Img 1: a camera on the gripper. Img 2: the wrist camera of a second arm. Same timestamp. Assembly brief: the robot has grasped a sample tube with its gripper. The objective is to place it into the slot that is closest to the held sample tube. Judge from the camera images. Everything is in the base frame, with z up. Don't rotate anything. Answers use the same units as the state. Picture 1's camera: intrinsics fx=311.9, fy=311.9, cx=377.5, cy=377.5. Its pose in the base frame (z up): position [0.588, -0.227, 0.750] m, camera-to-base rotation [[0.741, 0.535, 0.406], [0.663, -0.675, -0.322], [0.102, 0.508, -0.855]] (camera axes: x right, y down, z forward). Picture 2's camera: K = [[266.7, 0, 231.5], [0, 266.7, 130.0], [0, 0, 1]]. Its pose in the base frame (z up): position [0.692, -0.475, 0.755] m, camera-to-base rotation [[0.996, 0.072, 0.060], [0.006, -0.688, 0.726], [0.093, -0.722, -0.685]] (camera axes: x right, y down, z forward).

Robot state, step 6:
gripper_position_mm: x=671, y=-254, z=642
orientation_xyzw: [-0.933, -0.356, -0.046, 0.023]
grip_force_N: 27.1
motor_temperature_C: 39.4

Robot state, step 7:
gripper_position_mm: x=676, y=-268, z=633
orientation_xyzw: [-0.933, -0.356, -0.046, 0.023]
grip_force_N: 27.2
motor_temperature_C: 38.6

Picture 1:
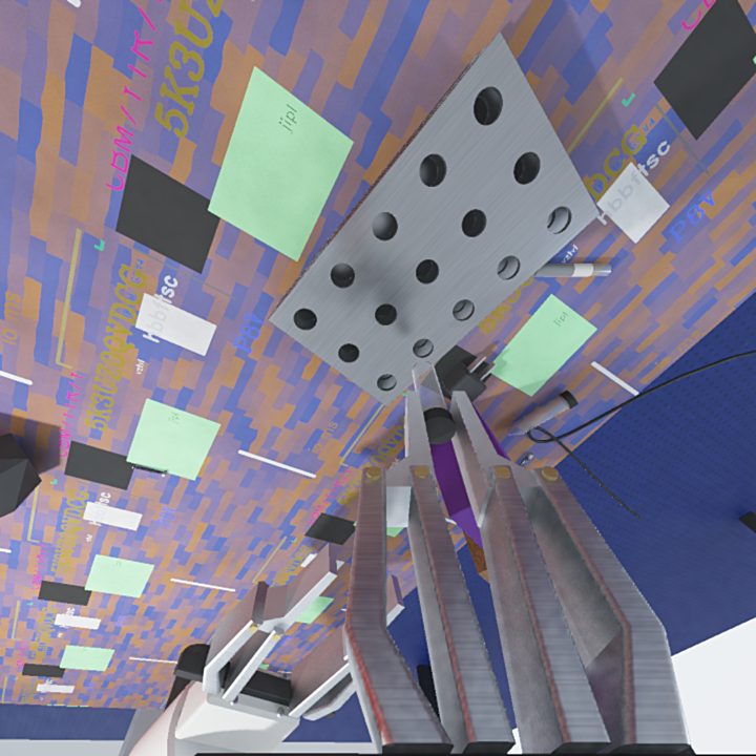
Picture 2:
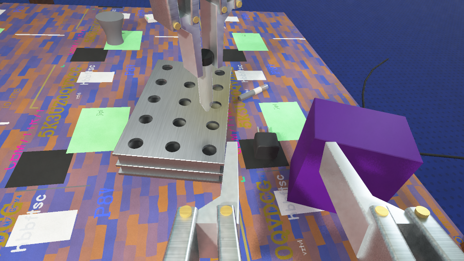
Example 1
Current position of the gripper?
x=676, y=-268, z=633
